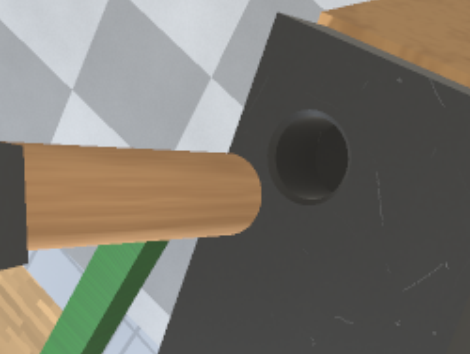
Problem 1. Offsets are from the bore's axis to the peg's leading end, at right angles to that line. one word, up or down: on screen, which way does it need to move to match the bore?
up

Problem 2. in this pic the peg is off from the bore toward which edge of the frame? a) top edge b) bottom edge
b

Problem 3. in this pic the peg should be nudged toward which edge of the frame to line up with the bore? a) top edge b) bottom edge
a

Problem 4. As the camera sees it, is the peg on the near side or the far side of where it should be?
the far side

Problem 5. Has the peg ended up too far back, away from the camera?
Yes

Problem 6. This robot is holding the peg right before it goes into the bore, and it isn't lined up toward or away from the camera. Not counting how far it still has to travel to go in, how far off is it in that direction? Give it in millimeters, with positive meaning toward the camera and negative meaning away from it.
-1 mm
